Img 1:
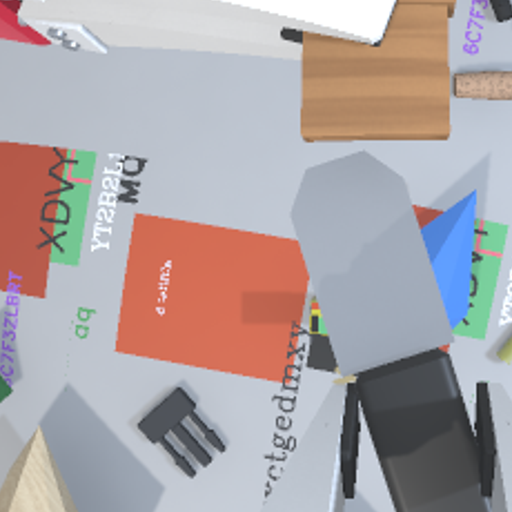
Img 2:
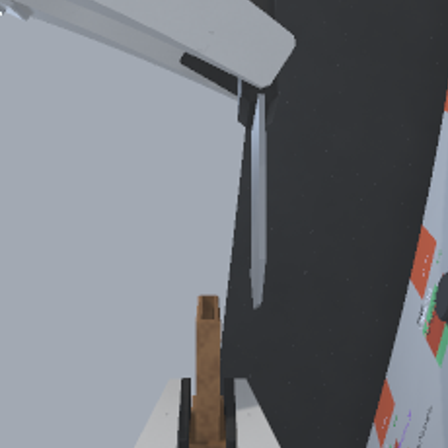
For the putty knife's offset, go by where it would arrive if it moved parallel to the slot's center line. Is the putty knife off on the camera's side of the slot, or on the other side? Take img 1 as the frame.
the other side
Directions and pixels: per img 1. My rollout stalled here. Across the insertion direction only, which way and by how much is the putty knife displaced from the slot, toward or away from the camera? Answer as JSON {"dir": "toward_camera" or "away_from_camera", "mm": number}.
{"dir": "away_from_camera", "mm": 10.8}
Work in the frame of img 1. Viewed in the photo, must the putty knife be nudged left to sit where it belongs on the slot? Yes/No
No
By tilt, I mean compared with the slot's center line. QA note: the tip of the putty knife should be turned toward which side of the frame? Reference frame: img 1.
Right
